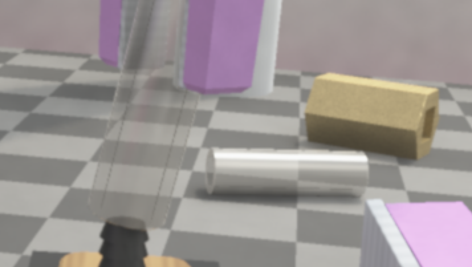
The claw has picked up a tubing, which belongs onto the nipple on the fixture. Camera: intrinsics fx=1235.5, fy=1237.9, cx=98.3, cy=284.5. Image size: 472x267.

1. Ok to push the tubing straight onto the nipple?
Not yet. Swing the tubing's top 11° to the left and 4° away from the viewer, pivoting on its lower end. Then guide it straight on.
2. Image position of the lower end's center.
(126, 214)
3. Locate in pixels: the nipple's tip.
(125, 221)
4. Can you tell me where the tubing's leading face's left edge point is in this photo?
(87, 204)
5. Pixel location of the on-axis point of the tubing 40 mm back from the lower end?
(179, 11)
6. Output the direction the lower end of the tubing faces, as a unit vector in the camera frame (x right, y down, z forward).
[-0.23, 0.89, 0.39]
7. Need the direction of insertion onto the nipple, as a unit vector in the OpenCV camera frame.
[-0.05, 0.94, 0.33]
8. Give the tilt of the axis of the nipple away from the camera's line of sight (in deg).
73°
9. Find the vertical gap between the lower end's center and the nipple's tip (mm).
2 mm
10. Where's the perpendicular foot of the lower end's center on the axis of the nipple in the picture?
(125, 213)
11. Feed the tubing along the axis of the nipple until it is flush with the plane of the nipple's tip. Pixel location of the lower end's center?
(125, 222)
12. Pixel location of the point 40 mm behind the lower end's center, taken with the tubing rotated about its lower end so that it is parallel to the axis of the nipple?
(139, 2)
